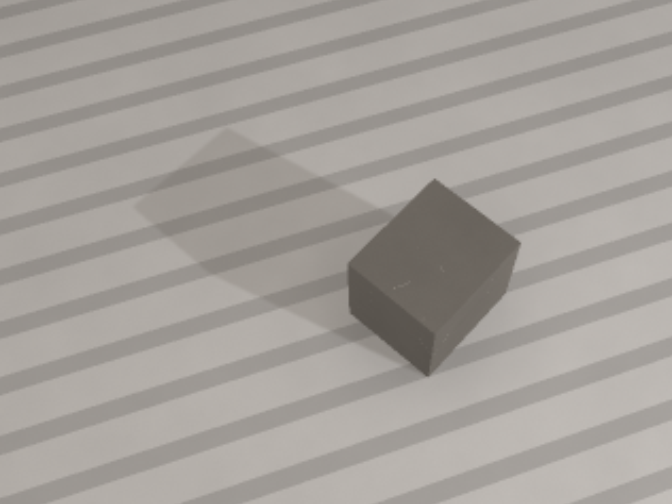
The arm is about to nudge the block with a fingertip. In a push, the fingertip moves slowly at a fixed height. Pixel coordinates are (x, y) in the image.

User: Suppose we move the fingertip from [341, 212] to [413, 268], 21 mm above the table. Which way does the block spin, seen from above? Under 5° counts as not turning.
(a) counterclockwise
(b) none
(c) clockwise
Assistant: b
